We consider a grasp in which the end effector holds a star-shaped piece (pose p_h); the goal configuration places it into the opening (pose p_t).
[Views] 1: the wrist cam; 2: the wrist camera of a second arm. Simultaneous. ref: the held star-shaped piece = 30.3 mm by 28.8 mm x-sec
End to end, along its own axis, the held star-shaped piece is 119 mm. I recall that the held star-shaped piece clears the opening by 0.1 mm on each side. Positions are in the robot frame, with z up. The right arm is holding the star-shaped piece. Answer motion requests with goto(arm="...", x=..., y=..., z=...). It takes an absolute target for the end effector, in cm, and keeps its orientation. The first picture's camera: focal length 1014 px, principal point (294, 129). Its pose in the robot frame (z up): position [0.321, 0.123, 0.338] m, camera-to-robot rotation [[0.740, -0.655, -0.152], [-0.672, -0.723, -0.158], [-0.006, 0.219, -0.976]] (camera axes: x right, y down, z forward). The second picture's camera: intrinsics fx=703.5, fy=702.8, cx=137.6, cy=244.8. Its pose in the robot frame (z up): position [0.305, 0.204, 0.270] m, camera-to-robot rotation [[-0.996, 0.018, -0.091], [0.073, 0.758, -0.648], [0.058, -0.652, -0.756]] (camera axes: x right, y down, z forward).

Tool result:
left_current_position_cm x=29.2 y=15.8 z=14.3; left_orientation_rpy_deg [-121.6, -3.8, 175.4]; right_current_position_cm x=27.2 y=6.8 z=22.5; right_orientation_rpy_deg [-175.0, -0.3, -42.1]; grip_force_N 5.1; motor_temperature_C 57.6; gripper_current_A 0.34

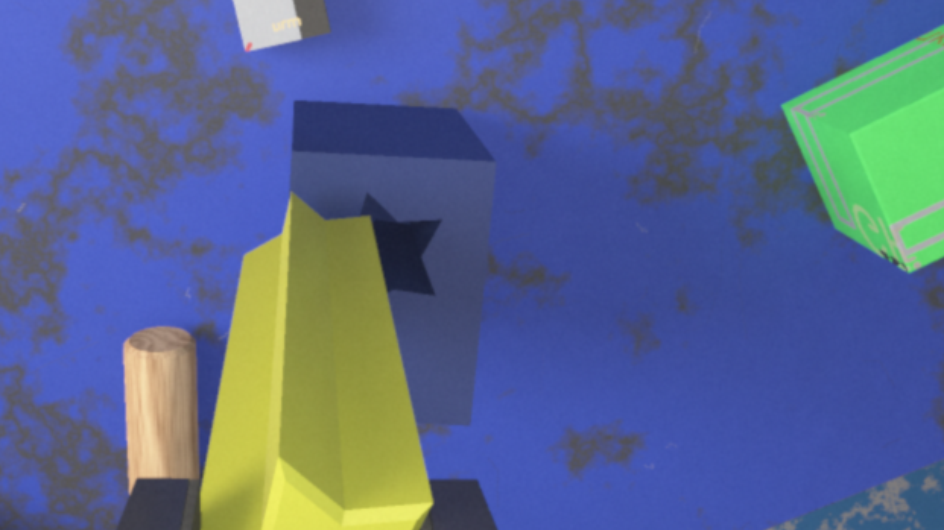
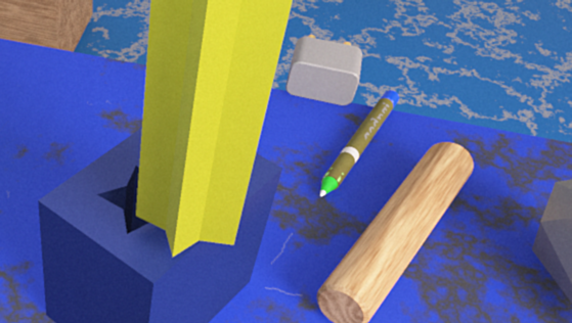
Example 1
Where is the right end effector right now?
x=27.2 y=6.8 z=22.5

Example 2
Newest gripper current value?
0.34 A

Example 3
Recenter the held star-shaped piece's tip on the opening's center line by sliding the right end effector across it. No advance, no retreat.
goto(arm="right", x=28.3, y=5.6, z=22.5)
